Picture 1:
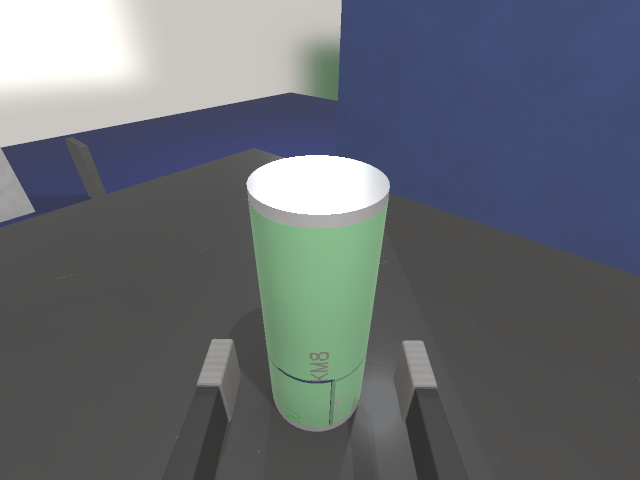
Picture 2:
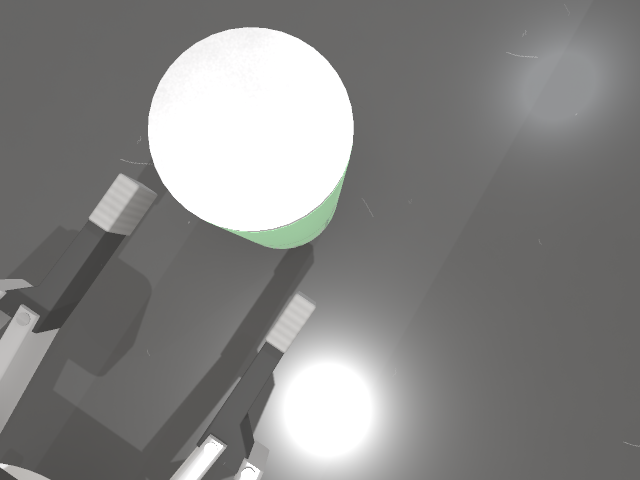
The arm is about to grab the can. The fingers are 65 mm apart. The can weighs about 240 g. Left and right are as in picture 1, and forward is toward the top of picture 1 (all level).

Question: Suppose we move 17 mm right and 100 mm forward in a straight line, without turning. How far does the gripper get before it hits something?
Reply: About 36 mm
